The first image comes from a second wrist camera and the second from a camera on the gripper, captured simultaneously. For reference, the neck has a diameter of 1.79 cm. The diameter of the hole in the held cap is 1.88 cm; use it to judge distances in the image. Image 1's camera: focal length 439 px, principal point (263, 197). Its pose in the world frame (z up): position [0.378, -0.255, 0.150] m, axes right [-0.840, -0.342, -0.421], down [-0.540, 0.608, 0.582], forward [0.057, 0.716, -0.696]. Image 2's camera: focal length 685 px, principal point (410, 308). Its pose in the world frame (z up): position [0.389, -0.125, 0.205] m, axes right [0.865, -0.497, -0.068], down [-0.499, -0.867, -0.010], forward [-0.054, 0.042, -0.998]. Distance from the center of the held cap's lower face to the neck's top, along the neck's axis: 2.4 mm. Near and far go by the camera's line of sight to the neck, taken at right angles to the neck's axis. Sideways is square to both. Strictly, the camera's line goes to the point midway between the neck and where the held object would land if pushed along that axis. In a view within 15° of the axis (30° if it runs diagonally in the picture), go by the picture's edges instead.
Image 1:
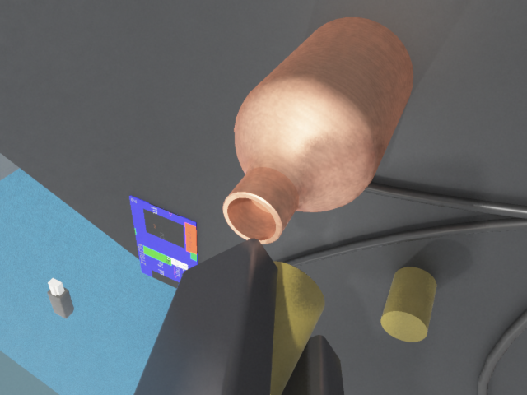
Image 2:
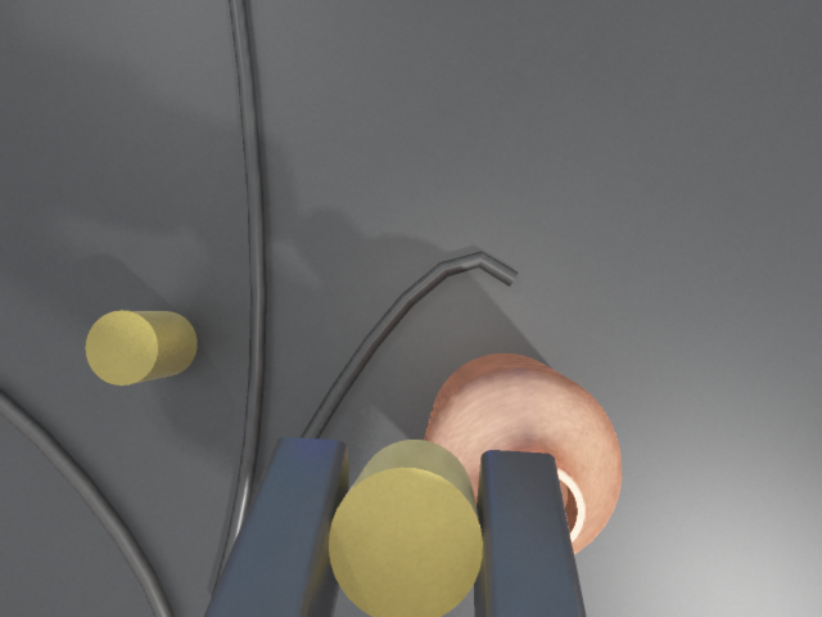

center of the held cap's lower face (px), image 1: (288, 289)
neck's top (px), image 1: (251, 219)
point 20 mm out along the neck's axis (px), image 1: (214, 271)
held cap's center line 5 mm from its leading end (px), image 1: (280, 302)
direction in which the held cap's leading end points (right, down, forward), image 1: [0.47, -0.58, 0.67]
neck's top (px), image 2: (539, 510)
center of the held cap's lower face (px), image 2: (414, 498)
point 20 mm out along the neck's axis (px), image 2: (553, 545)
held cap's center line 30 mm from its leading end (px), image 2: (405, 542)
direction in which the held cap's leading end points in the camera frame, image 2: [0.05, 0.06, 1.00]
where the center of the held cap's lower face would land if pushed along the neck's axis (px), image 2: (415, 495)
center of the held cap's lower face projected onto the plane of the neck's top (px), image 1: (291, 283)
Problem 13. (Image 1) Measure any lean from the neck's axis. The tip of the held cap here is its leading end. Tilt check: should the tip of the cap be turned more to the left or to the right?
left
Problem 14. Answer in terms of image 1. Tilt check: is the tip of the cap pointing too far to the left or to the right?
right
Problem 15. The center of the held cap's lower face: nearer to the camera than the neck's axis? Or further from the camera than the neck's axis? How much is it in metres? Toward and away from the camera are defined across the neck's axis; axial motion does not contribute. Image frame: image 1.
further, 0.015 m
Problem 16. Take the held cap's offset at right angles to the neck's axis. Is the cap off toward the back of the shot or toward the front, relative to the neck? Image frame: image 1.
Toward the back
